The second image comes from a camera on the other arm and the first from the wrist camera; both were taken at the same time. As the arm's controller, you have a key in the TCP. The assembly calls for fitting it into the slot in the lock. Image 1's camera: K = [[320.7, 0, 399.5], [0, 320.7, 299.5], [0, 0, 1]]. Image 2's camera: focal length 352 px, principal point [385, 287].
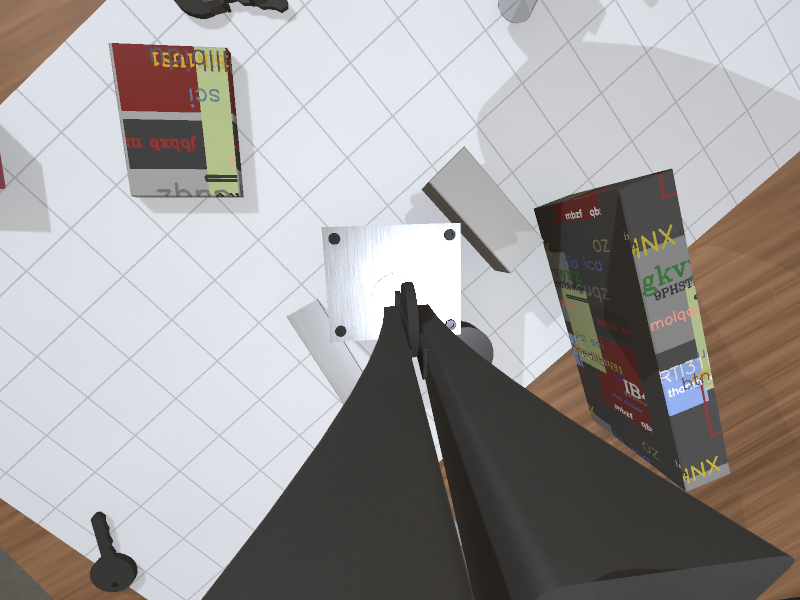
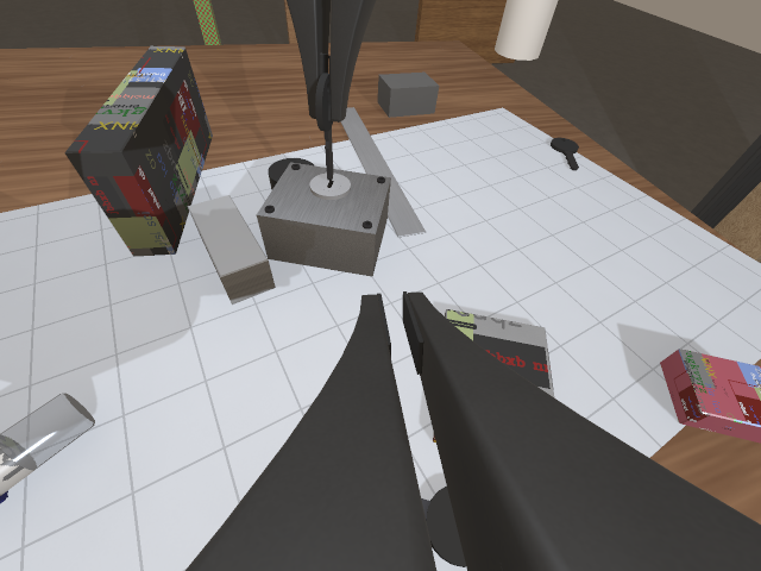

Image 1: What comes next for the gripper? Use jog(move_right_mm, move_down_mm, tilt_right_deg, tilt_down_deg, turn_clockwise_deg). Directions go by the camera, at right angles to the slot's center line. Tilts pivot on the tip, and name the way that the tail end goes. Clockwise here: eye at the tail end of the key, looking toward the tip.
jog(0.2, 0.0, 0, 0, 0)
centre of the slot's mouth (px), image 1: [397, 298]
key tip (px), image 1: [397, 299]
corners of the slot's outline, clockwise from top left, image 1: [394, 290], [399, 290], [400, 305], [395, 306]
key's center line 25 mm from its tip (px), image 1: [403, 309]
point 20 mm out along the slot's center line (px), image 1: [401, 305]
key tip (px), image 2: [330, 179]
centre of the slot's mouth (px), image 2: [330, 184]
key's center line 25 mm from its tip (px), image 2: [328, 138]
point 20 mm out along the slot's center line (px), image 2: [328, 152]
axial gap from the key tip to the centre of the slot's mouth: 0.0031 m
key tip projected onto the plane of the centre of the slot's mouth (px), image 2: [330, 184]
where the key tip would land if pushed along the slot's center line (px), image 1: [397, 298]
